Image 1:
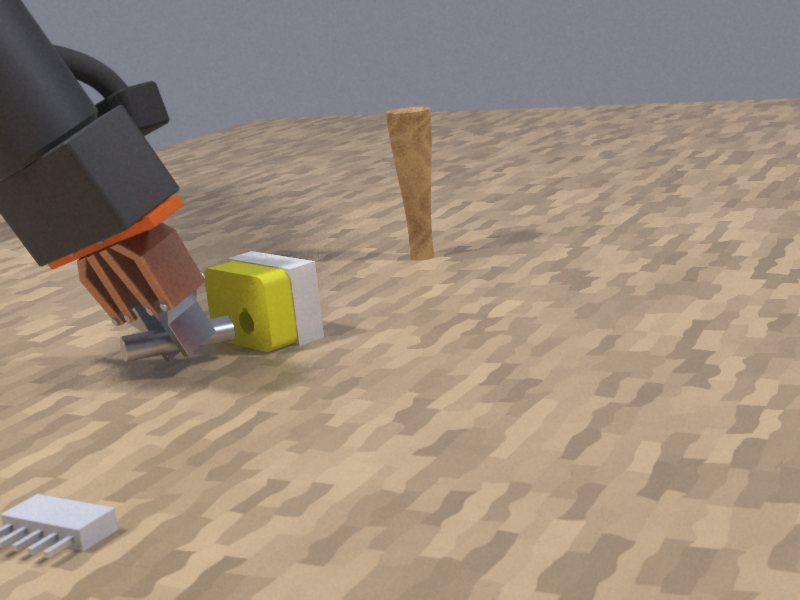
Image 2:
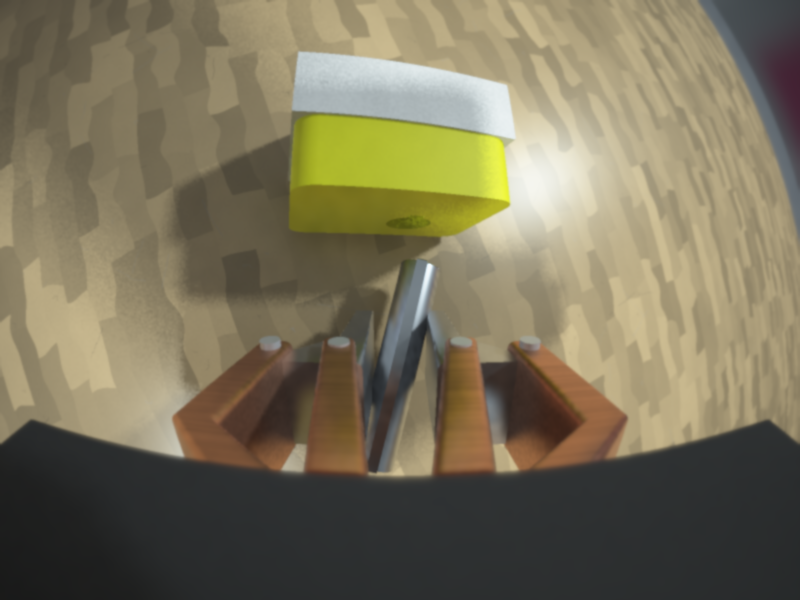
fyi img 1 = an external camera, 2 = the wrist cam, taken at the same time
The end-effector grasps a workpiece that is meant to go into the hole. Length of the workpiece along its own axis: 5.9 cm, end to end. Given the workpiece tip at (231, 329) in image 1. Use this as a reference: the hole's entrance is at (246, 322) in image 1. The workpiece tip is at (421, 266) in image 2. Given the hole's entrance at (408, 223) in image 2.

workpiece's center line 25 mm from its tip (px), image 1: (186, 338)
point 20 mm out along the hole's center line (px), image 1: (216, 332)
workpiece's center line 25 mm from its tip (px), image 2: (401, 350)
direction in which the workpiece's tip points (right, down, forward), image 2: [0.23, -0.96, 0.17]
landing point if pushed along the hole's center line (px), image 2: (419, 223)
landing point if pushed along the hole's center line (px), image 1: (250, 323)

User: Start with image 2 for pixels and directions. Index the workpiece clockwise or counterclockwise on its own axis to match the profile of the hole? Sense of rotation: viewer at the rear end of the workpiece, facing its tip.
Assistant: clockwise

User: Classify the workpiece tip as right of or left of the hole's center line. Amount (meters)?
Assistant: 0.0033 m right

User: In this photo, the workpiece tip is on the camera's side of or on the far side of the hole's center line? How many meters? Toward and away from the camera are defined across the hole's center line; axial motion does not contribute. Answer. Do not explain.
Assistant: 0.0008 m to the far side

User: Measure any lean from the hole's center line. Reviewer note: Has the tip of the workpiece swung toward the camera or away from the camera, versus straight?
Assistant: The tip has swung 7° away from the camera.

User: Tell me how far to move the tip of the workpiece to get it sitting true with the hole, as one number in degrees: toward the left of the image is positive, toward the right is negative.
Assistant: 15°
